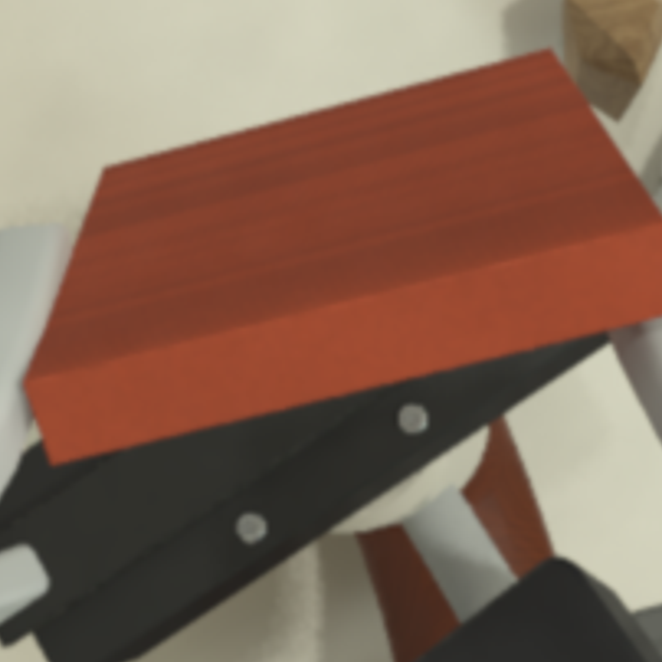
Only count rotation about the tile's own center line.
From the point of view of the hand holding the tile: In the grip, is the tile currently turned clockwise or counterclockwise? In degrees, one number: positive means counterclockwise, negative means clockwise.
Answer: 12
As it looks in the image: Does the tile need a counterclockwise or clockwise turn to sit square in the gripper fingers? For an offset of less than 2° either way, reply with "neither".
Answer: Clockwise
